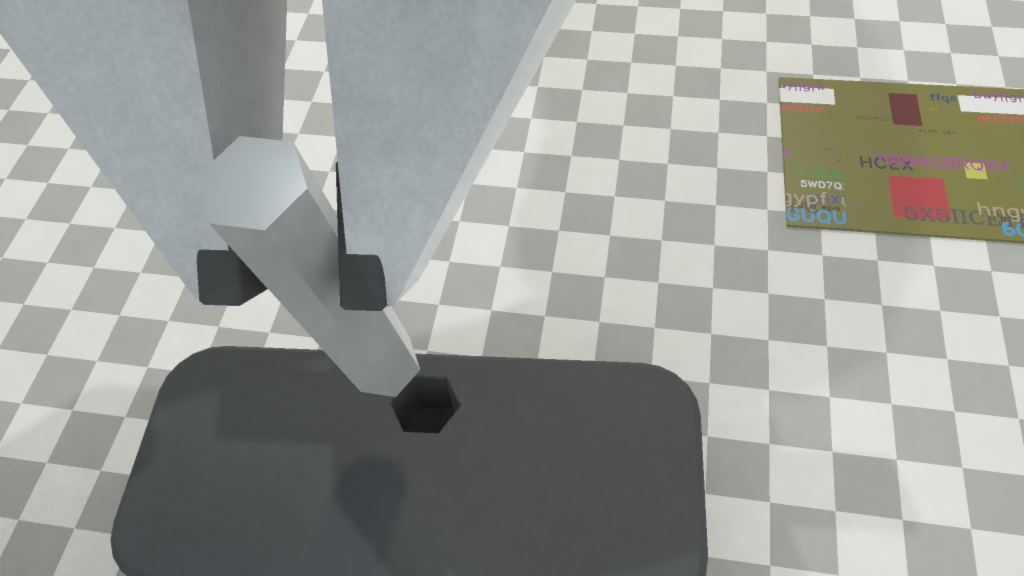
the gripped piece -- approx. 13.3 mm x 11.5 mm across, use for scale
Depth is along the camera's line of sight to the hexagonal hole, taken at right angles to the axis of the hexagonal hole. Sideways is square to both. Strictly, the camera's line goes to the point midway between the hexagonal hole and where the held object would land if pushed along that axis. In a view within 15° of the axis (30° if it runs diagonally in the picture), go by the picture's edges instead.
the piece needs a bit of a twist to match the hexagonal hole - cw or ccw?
ccw

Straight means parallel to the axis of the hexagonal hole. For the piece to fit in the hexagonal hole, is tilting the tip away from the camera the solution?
No

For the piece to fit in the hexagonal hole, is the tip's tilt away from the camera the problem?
Yes

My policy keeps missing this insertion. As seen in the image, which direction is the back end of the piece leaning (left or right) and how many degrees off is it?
Left, 6 degrees

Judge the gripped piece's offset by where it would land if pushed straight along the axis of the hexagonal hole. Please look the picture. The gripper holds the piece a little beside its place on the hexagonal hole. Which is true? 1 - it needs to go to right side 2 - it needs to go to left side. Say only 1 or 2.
1

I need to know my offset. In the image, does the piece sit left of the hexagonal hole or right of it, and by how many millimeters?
Left of it, 4.7 mm
